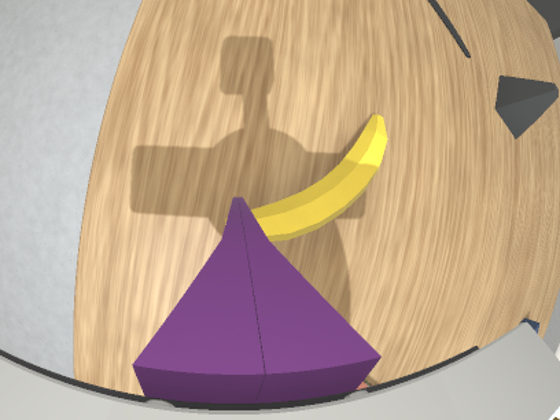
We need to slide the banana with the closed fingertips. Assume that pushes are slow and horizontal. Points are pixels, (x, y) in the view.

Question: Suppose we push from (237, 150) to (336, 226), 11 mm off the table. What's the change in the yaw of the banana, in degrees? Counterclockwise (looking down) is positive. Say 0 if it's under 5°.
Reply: 38
